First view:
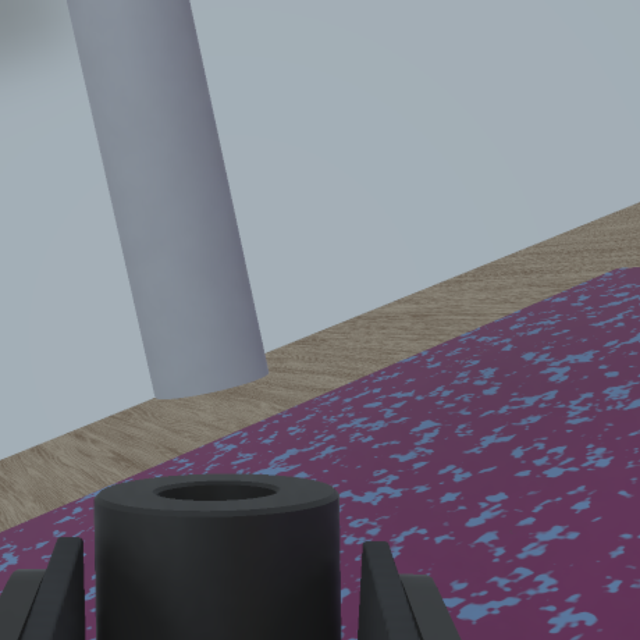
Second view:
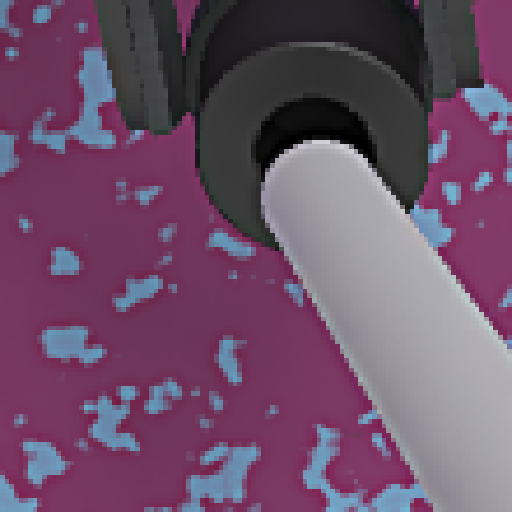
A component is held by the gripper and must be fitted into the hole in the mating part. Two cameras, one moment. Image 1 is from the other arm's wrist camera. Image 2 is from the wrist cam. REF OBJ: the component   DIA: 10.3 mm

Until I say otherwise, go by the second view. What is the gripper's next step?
Swing the component's rear end 11 degrees left and 6 degrees away from the camera, pivoting on its tip. Then push it straight in.
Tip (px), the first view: x=211, y=384
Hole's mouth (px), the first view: x=216, y=490
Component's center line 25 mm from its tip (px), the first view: x=150, y=103
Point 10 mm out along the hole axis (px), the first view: x=215, y=376
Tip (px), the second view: x=319, y=196
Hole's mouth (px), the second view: x=314, y=153
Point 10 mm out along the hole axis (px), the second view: x=316, y=198
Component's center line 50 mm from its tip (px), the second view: x=465, y=414
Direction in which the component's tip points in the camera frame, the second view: [-0.37, -0.38, 0.85]
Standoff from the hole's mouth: 9.3 mm
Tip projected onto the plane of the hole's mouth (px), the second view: x=317, y=154
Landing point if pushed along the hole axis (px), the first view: x=213, y=489
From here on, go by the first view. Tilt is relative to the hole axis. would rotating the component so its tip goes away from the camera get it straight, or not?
no
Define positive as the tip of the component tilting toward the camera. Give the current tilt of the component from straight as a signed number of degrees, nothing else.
-4
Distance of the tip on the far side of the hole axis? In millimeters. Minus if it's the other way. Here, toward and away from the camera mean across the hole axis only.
0.2
